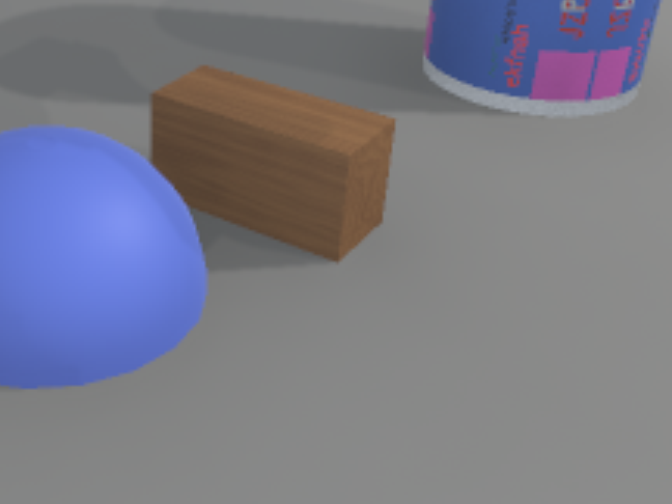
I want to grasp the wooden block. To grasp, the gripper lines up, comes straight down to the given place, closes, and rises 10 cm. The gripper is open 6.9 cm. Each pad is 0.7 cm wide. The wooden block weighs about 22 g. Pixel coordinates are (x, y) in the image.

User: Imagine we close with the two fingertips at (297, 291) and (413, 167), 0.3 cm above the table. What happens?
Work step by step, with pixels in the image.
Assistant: Way in: clear.
The fingers overlap it by 2.6 cm from their tips.
Width at the pads: 2.3 cm
Once gripped, the pads press on it head-on.
Weight: about 22 g
Center of mass: (266, 157), 2.6 cm horizontally from the middle of where it's gripped
The pads can hold that.
Answer: It's held firmly, and lifts cleanly.
